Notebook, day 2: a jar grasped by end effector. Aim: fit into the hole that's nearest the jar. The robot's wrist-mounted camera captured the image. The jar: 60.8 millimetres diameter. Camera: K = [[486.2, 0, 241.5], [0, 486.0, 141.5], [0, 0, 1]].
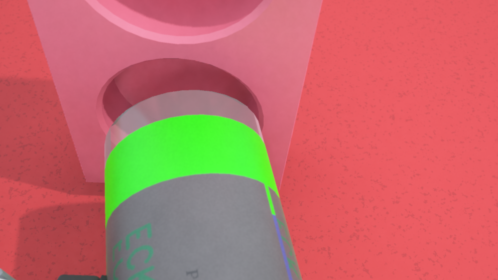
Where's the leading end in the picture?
(184, 141)

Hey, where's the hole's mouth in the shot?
(180, 121)

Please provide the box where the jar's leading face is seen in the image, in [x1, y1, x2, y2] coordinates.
[109, 90, 254, 182]

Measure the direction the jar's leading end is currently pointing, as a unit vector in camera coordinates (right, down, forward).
[-0.19, -0.77, 0.61]

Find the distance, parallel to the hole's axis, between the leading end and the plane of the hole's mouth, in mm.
18.7 mm

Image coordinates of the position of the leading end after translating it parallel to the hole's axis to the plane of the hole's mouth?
(188, 106)

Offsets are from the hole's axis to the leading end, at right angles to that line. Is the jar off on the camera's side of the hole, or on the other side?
the camera's side

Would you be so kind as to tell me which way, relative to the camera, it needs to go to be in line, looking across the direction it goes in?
Away from the camera
